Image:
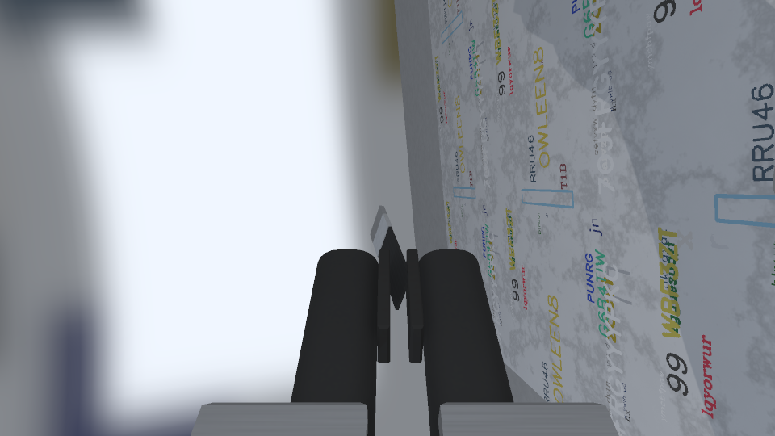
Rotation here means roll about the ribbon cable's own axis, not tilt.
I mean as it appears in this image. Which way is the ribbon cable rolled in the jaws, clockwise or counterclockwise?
clockwise
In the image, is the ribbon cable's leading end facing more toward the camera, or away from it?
away
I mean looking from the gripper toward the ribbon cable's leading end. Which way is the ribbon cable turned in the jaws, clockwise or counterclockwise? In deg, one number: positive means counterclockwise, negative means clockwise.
-17
